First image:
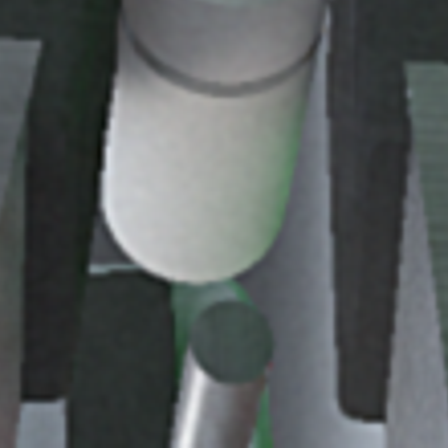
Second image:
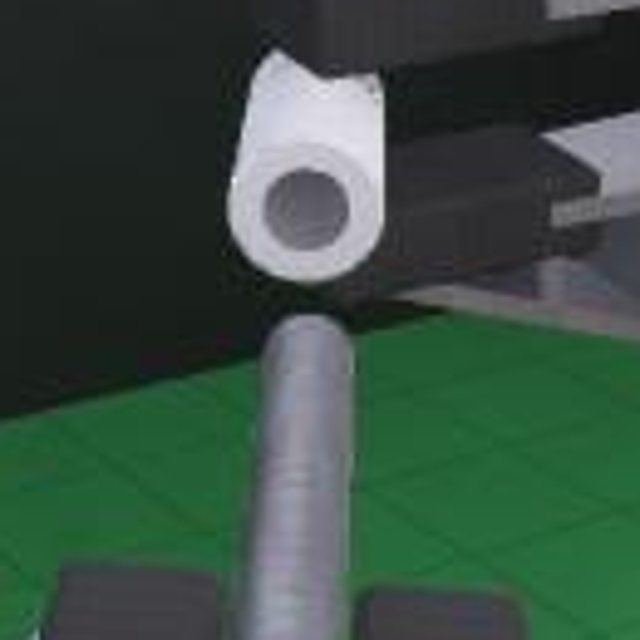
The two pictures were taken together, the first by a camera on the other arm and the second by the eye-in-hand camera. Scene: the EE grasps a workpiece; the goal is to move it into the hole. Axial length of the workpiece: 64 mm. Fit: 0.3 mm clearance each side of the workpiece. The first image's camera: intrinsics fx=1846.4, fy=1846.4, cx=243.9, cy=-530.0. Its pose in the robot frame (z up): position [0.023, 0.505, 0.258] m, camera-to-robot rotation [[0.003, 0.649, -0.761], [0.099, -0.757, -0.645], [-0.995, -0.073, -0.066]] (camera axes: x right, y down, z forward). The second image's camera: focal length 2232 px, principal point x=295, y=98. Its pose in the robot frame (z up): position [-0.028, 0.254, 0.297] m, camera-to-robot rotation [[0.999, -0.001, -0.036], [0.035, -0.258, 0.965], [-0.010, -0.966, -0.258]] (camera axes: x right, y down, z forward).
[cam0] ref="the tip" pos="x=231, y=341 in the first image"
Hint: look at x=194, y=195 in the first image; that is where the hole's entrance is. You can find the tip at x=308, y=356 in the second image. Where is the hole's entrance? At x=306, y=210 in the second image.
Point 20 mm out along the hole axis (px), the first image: x=171, y=347
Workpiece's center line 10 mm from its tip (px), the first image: x=218, y=407
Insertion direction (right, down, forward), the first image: [0.09, -0.76, -0.65]
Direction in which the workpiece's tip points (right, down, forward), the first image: [0.10, -0.76, -0.65]
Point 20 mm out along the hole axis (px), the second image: x=296, y=313
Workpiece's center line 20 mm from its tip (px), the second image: x=298, y=495
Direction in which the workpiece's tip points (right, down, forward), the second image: [0.03, -0.26, 0.96]
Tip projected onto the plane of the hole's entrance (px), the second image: x=316, y=262
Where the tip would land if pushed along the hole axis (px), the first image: x=257, y=209
